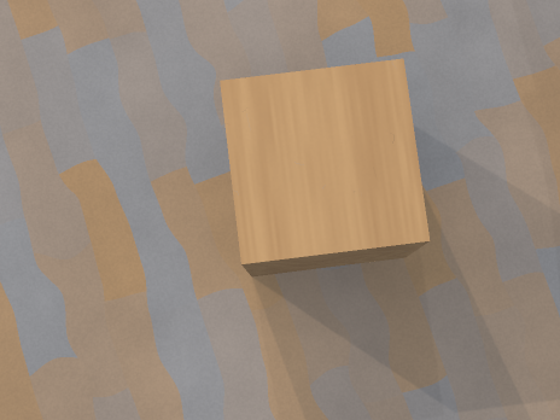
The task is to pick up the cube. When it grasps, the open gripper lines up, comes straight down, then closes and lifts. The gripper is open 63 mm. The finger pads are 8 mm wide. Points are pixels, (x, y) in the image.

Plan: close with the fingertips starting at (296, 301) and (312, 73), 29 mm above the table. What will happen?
It's held firmly, and lifts cleanly.
